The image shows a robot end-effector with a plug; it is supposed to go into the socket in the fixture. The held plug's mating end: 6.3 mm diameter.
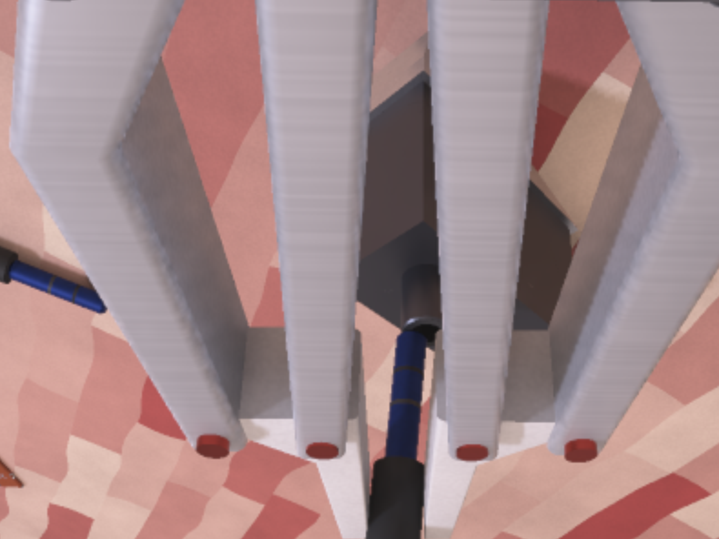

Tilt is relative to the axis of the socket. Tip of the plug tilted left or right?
Right

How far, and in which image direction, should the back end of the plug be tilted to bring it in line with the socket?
4° to the right

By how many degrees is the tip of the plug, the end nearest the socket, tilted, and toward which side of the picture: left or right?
4° to the right

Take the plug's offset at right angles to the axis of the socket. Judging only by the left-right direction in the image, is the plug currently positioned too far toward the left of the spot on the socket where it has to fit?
Yes

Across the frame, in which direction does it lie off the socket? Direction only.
left

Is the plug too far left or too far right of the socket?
left
